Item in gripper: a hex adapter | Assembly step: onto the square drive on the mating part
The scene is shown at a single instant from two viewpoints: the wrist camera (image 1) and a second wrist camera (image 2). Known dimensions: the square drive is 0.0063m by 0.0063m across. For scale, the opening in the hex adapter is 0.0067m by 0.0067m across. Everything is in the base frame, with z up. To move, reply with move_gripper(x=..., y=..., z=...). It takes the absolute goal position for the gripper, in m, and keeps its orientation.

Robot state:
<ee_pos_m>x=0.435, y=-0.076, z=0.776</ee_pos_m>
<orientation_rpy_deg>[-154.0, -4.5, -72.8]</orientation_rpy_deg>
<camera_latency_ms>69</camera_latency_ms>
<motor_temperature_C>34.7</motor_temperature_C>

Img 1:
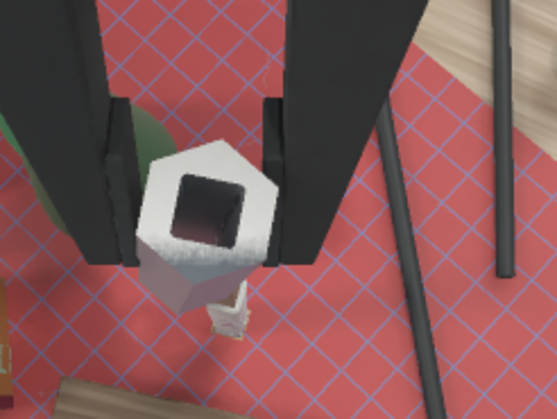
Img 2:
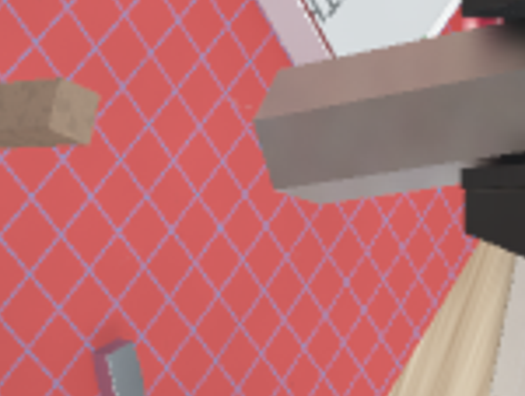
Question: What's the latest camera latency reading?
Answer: 69 ms
